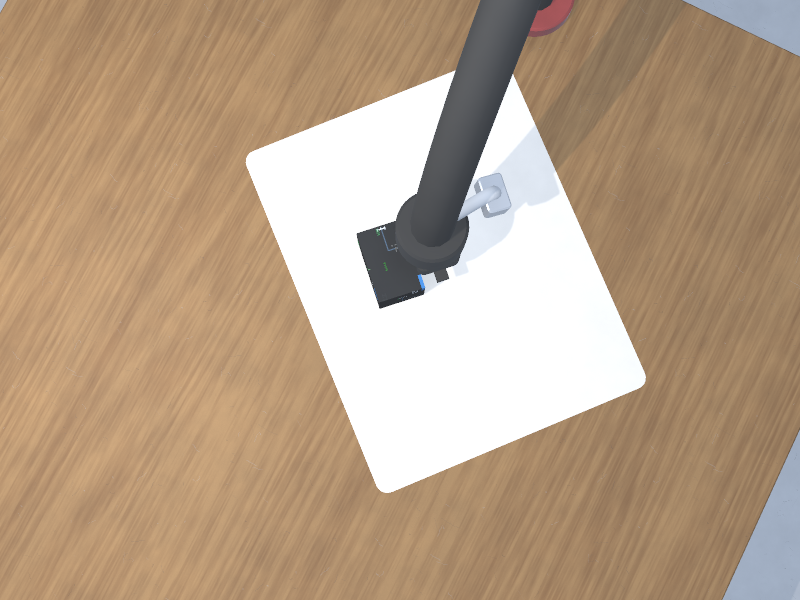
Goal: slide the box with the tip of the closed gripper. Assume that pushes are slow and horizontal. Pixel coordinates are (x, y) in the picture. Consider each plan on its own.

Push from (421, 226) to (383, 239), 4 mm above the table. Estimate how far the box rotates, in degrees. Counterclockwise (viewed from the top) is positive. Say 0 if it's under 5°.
27

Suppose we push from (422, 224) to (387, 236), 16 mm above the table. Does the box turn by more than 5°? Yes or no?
Yes
